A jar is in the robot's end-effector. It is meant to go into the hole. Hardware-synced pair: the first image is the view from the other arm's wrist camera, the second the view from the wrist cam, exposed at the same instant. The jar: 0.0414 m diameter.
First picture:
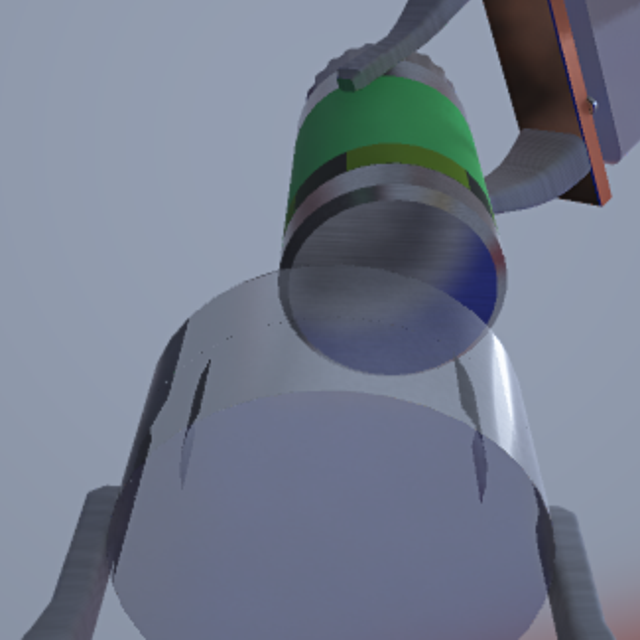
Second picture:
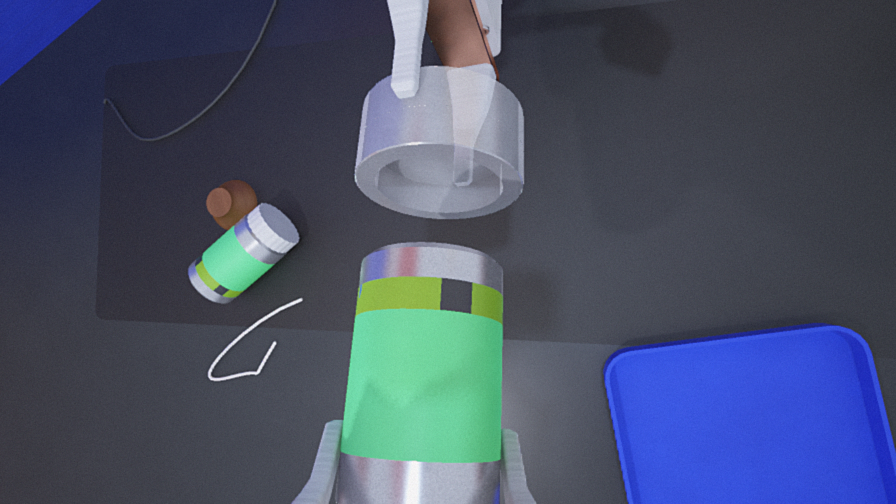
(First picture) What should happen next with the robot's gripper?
Shift the jar 10 mm left and 2 mm to the far side. Then push it straight in.
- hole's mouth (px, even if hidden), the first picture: x=335, y=420
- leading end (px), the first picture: x=392, y=291
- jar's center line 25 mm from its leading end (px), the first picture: x=388, y=220
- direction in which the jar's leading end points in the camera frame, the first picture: [0.00, 0.43, -0.90]
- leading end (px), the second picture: x=433, y=263
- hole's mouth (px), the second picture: x=438, y=187
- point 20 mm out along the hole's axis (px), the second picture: x=435, y=243
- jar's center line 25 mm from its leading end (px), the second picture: x=427, y=348
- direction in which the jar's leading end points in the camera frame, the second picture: [0.05, -0.95, 0.31]
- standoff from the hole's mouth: 30 mm
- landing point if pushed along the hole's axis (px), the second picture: x=438, y=173
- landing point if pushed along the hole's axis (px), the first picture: x=400, y=406
